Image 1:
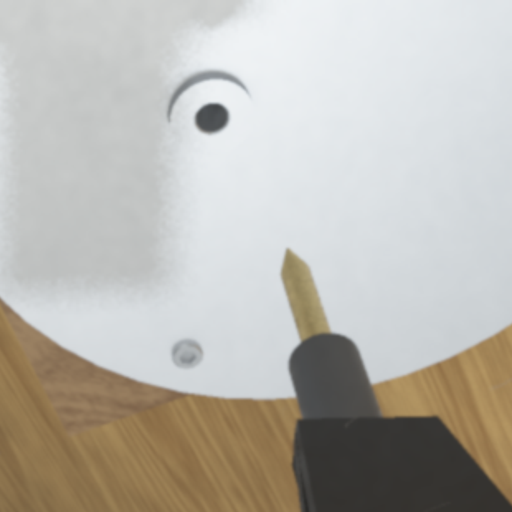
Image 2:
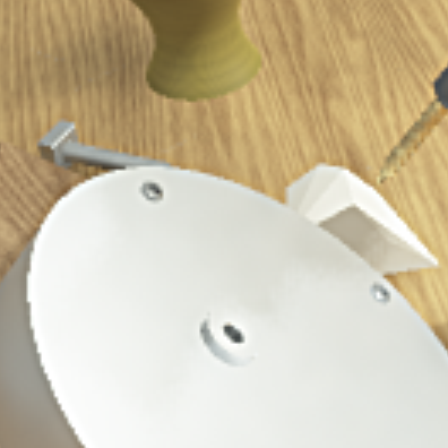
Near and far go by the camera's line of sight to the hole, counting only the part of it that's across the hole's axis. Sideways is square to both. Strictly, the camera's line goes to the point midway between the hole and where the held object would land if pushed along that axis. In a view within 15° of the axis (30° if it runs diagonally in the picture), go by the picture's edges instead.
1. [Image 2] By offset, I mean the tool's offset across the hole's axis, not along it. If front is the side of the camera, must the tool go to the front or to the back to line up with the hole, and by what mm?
To the front, 4.0 mm.

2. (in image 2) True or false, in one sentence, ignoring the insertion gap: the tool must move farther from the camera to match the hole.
False, it must not move farther from the camera.

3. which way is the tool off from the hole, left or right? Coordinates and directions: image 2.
right

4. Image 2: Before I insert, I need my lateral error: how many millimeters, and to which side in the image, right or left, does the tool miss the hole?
2.9 mm, right

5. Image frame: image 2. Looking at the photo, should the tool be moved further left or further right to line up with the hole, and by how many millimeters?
Further left, 2.9 mm
